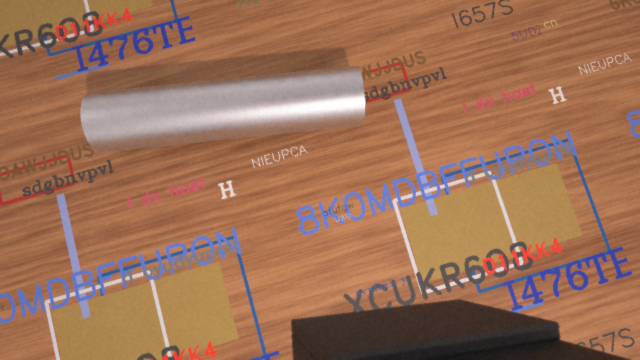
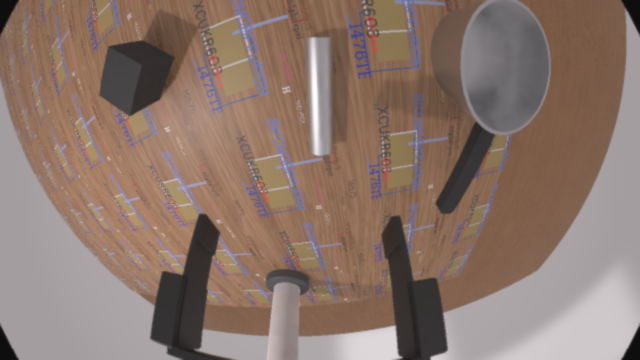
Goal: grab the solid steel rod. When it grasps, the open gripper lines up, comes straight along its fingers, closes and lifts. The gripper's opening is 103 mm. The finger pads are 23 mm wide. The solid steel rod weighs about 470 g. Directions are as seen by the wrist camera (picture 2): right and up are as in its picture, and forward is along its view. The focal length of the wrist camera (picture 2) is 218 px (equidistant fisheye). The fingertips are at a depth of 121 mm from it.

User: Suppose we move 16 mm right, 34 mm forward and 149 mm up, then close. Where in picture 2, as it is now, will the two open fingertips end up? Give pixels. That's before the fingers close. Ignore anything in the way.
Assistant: (263, 36) and (382, 38)

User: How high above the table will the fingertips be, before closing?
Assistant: 24 mm

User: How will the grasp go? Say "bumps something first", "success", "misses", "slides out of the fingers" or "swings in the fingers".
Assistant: slides out of the fingers

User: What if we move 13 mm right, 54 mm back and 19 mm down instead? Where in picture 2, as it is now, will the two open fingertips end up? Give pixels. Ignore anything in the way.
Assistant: (188, 296) and (447, 294)

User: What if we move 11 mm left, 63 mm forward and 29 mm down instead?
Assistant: (237, 241) and (351, 243)
